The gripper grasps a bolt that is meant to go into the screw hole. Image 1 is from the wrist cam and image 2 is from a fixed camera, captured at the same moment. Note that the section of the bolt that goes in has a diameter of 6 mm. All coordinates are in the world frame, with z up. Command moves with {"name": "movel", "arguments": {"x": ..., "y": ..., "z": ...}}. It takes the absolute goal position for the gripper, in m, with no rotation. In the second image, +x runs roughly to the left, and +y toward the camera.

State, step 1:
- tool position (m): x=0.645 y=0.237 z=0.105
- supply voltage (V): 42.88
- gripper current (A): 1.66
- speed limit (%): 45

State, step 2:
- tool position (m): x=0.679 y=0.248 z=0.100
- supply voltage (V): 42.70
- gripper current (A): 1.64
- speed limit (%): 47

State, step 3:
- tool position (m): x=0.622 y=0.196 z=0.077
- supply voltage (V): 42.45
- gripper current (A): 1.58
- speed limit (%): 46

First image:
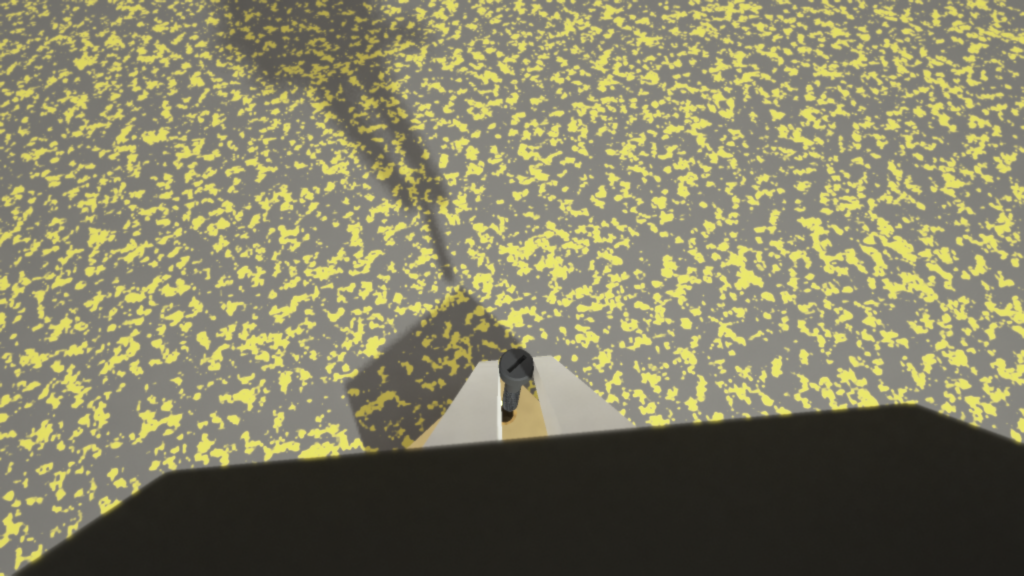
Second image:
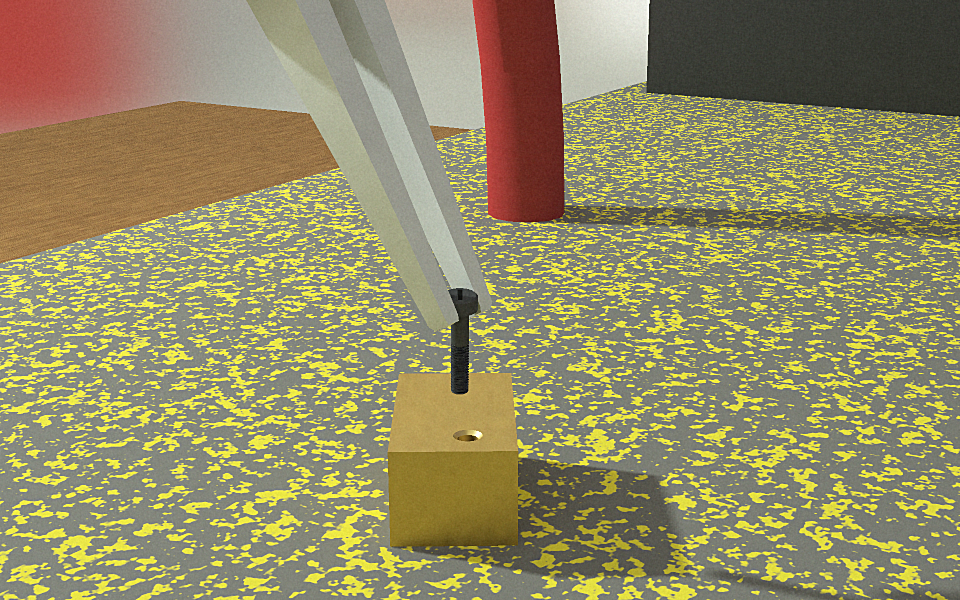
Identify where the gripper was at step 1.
x=0.645 y=0.237 z=0.105

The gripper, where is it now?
x=0.622 y=0.196 z=0.077

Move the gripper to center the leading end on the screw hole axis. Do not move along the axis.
{"name": "movel", "arguments": {"x": 0.620, "y": 0.195, "z": 0.077}}
